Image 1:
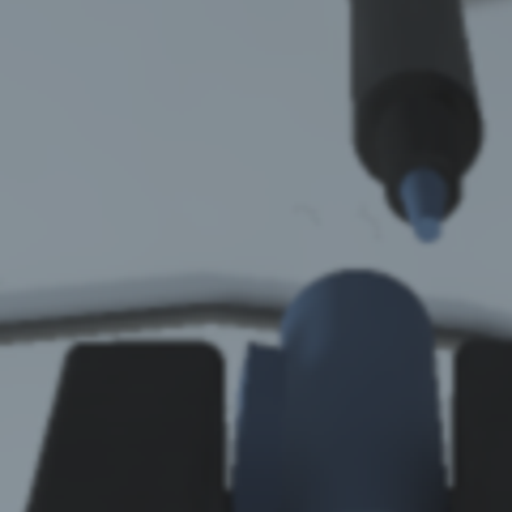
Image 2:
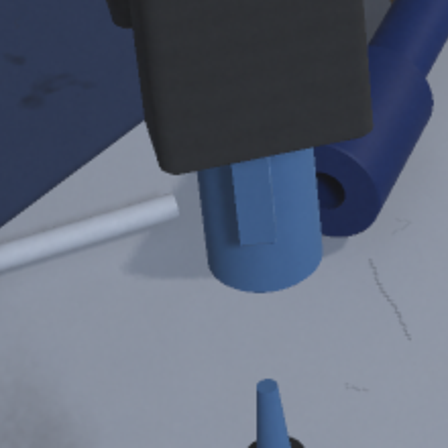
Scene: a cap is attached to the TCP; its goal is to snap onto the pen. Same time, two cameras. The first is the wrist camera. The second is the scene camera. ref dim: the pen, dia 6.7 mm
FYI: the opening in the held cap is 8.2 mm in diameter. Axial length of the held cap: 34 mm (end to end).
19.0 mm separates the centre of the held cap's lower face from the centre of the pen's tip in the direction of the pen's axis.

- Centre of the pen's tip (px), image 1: (427, 230)
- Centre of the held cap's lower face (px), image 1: (357, 338)
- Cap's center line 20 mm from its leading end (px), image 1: (360, 475)
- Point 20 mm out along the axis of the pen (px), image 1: (439, 339)
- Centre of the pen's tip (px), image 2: (266, 386)
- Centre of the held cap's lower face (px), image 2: (265, 258)
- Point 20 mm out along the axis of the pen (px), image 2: (247, 214)
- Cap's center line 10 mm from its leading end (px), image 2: (255, 166)
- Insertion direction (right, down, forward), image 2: [0.05, 0.84, 0.54]
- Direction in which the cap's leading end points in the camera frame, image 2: [0.05, 0.84, 0.54]
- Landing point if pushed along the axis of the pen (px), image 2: (283, 422)
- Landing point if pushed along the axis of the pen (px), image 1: (354, 235)
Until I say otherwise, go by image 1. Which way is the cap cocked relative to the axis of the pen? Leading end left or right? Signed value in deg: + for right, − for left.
0
